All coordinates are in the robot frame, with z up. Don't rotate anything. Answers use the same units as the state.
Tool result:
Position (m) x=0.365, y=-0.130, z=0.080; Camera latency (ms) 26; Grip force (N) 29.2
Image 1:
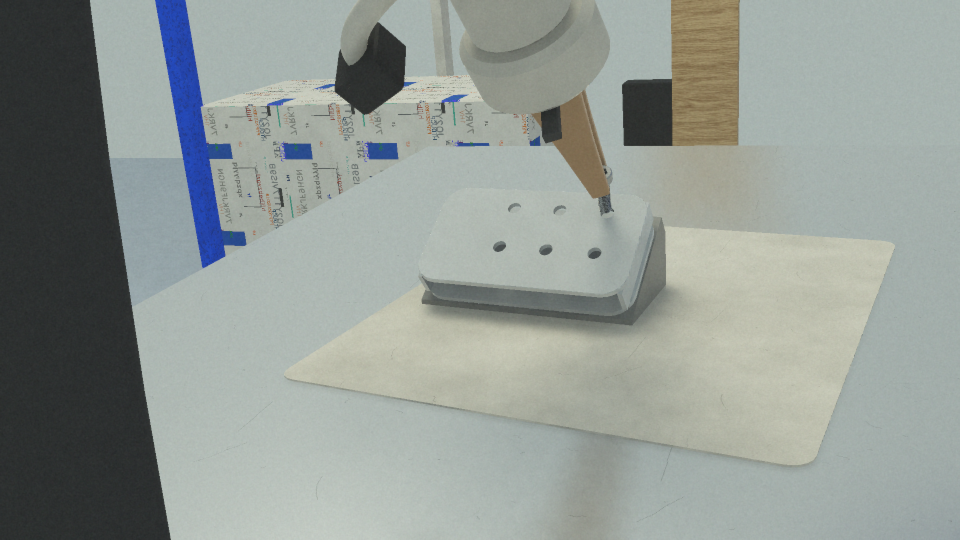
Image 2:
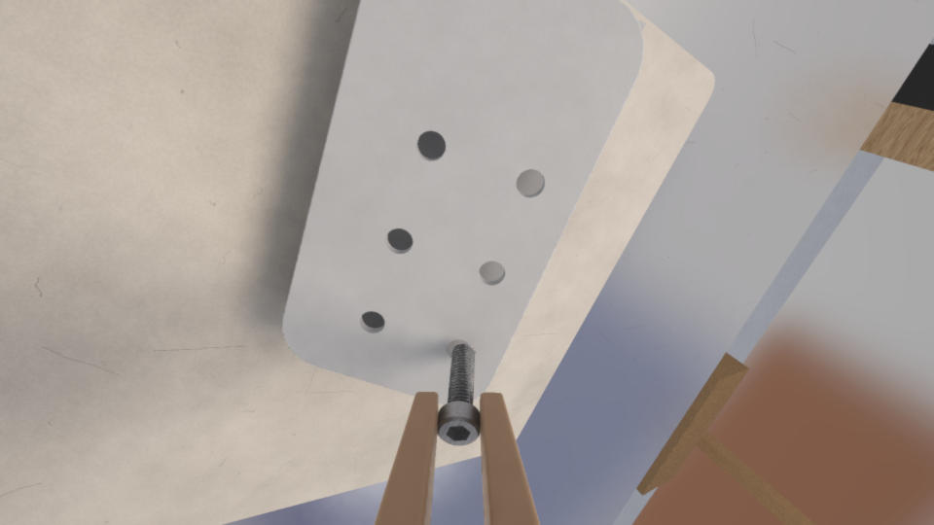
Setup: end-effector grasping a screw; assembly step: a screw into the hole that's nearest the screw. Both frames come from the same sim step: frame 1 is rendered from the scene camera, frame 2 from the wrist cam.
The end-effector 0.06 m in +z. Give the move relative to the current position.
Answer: x=0.000, y=0.000, z=0.060
